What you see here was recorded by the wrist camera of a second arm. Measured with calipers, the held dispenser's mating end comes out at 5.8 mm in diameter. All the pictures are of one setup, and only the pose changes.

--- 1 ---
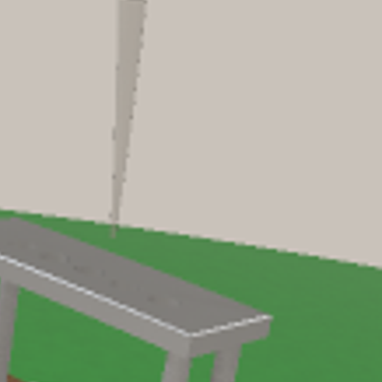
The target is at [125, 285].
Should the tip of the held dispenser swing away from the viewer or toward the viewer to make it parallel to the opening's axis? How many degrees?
1 deg toward
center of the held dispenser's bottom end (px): [112, 237]

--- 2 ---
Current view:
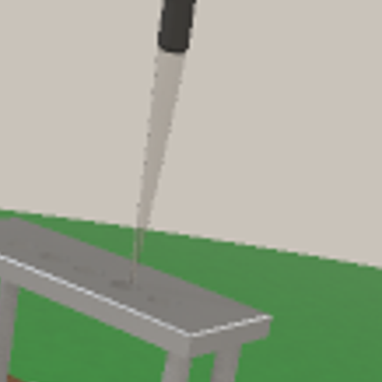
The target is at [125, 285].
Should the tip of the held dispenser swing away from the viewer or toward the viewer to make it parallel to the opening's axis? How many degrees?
3 deg toward
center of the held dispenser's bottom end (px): [130, 282]

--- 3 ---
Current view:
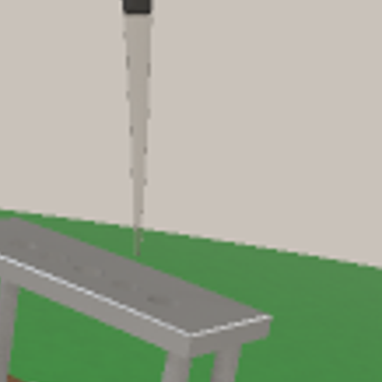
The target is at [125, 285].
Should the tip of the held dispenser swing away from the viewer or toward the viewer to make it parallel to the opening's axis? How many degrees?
5 deg away
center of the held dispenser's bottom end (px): [137, 254]

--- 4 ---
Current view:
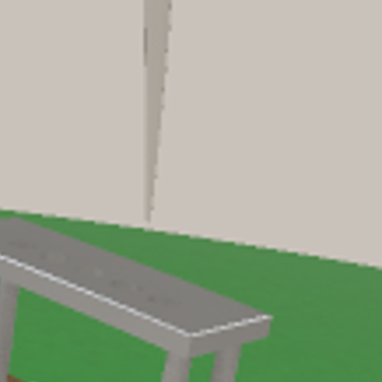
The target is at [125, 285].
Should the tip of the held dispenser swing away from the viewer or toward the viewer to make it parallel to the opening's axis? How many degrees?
9 deg toward
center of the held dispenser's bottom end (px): [147, 222]

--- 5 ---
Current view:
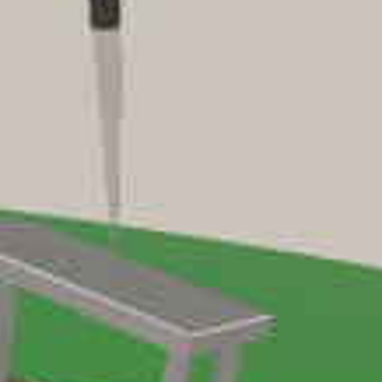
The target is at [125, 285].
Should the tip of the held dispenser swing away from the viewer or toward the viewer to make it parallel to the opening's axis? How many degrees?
5 deg toward
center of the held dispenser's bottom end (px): [114, 260]

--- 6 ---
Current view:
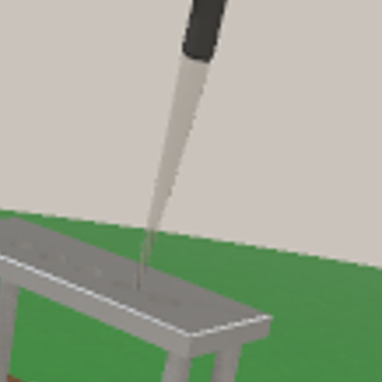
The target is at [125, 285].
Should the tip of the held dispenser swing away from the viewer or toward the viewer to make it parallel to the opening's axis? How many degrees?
3 deg toward
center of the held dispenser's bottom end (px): [135, 290]

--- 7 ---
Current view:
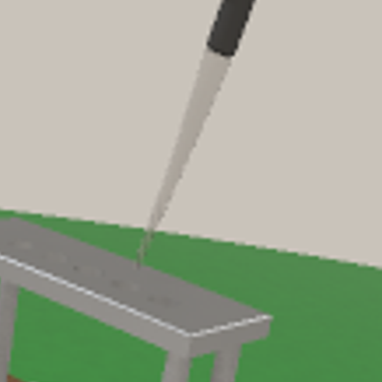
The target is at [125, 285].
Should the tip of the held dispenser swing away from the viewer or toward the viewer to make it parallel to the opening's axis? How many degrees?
0 deg
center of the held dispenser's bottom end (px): [135, 267]

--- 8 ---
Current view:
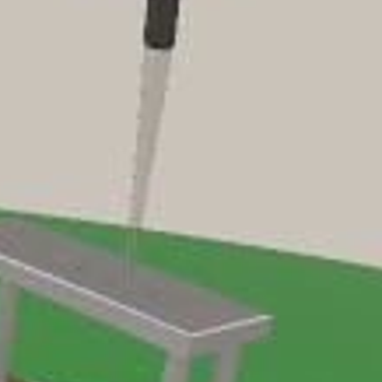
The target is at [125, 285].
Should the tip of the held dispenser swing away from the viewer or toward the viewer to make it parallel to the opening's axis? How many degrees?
0 deg
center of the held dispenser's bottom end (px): [126, 284]
